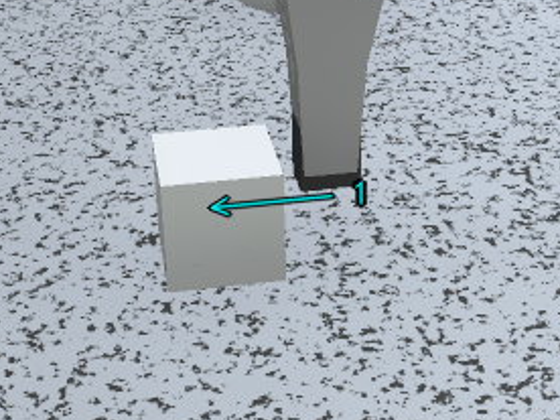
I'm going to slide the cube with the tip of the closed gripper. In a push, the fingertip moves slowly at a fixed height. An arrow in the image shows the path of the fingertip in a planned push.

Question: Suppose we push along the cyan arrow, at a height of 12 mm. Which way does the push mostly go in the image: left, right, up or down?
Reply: left

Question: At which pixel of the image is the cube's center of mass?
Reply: (217, 206)

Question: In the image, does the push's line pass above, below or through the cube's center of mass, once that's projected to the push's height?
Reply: Above it

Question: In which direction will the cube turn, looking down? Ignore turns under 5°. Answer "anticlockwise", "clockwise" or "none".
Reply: anticlockwise
